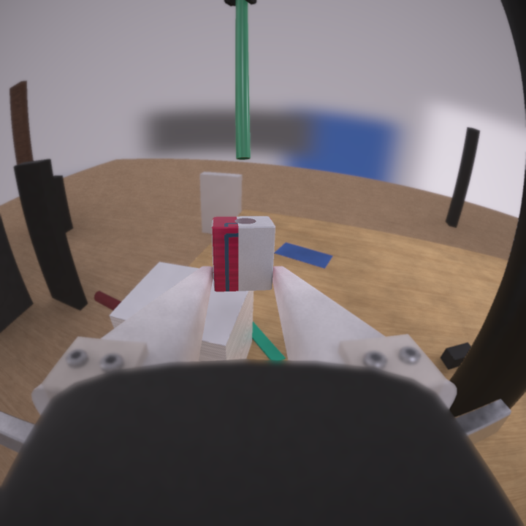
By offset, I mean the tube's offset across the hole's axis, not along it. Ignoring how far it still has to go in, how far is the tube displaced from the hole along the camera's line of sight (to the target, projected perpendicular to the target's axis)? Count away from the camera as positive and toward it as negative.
+47.0 mm

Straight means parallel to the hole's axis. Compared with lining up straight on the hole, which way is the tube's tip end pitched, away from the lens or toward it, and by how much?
Toward the lens, 14.3°

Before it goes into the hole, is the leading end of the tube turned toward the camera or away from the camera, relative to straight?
toward

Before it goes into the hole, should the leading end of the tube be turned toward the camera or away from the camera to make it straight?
away

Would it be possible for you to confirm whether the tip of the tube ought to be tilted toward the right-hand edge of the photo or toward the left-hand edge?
It ought to be tilted toward the left-hand edge.

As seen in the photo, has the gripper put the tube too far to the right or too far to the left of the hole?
It has put it too far to the left.
